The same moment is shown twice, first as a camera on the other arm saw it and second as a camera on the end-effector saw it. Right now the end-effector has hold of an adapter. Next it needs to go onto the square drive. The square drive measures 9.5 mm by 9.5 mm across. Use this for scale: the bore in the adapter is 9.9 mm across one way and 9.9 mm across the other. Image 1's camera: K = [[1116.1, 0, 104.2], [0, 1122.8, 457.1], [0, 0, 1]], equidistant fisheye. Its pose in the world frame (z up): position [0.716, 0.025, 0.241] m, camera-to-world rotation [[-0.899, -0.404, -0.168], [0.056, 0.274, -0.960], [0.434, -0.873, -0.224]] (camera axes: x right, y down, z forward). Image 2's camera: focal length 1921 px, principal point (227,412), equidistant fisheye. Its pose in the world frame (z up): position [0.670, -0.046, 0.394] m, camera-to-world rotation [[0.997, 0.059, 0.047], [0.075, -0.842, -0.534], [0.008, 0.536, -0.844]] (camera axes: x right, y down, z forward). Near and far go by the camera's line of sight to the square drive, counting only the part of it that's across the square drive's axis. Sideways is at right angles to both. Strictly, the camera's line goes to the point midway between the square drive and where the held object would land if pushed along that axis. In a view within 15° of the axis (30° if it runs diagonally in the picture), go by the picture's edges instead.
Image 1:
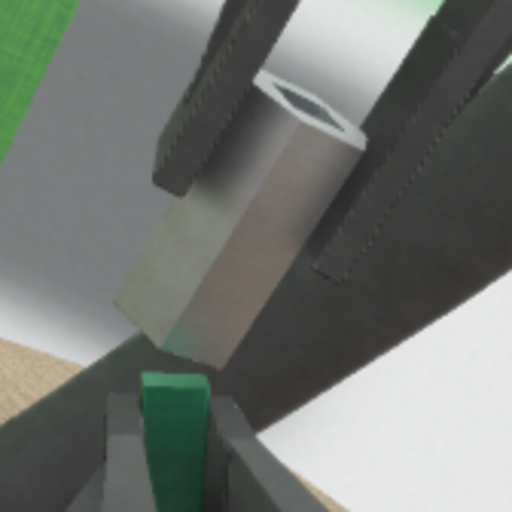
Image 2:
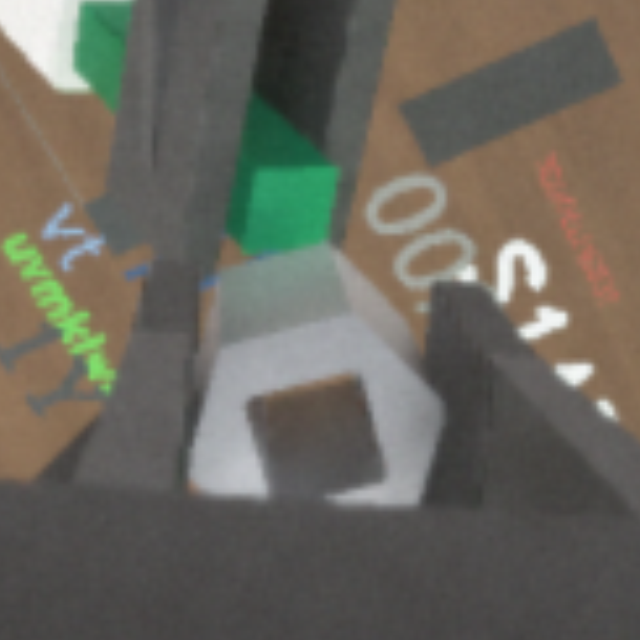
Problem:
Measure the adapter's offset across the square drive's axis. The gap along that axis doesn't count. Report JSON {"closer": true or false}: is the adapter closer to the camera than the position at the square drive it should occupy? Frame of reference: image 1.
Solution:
{"closer": false}

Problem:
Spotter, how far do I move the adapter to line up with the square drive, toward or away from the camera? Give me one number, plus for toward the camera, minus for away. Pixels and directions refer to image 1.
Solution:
+12.2 mm

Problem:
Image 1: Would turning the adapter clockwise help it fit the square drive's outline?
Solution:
Yes.

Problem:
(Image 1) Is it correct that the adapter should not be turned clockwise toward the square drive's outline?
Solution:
No

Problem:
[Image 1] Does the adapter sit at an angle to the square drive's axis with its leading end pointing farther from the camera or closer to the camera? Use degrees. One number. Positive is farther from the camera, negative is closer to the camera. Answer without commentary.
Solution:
17.4

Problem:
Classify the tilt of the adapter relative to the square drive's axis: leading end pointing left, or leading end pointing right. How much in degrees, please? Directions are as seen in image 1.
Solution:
Left, 26.5°

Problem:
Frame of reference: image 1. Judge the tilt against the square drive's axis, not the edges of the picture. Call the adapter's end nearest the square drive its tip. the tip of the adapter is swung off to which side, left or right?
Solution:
left
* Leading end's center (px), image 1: (173,324)
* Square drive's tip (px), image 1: (175,380)
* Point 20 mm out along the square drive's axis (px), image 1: (182,241)
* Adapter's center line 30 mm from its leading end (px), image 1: (274,162)
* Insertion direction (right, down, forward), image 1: [-0.04, 0.96, 0.27]
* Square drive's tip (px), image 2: (290,210)
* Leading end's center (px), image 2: (298,344)
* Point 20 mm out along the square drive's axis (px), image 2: (383,302)
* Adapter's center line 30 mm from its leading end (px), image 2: (311,413)
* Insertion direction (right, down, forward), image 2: [-0.41, -0.51, 0.75]
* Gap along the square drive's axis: 0.0062 m
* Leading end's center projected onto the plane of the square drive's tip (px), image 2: (272,315)
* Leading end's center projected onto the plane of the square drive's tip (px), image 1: (172,363)
